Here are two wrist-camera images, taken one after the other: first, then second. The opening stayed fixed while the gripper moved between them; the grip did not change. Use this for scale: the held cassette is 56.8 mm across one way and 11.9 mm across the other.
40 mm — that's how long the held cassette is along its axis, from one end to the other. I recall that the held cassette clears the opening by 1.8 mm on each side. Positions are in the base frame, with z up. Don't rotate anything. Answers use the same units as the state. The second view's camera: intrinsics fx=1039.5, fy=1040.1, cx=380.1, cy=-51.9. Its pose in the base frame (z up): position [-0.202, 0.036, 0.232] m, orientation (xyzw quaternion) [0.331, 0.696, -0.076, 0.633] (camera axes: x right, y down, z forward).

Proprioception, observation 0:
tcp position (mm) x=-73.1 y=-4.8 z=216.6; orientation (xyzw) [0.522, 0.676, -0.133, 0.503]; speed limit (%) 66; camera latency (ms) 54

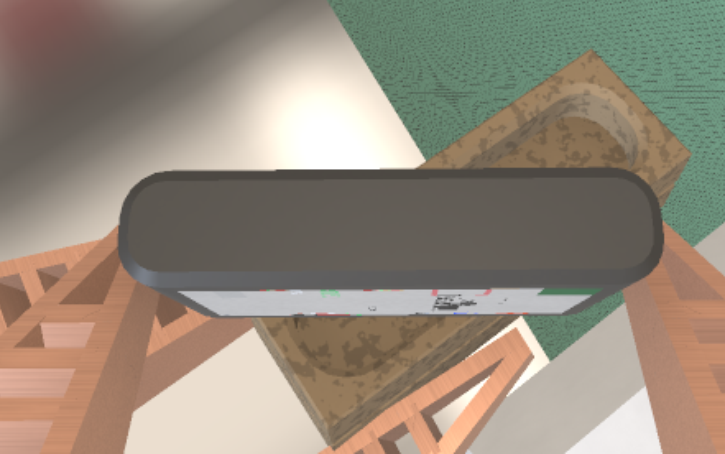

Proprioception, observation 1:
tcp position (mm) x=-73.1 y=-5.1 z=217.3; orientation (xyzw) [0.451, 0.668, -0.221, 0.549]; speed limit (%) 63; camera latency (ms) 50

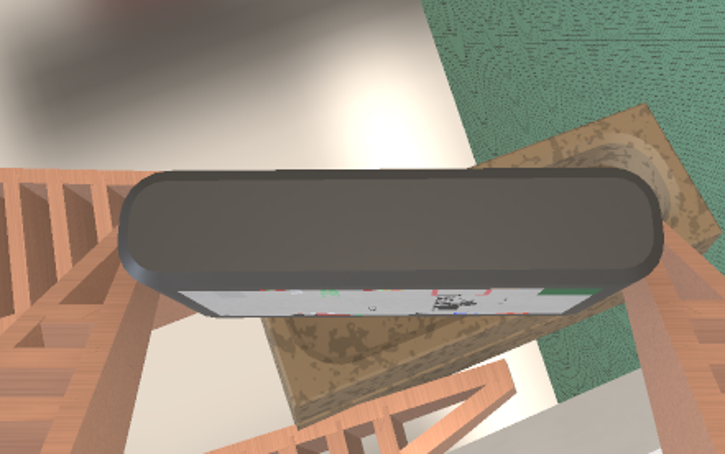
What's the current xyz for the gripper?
x=-73.1 y=-5.1 z=217.3

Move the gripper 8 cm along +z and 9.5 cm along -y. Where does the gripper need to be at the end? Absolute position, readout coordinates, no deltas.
x=-73.1 y=-100.1 z=297.3

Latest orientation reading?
[0.451, 0.668, -0.221, 0.549]

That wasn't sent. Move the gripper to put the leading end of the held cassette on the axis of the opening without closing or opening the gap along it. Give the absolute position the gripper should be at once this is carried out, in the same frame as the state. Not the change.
x=-72.2 y=-6.3 z=201.3
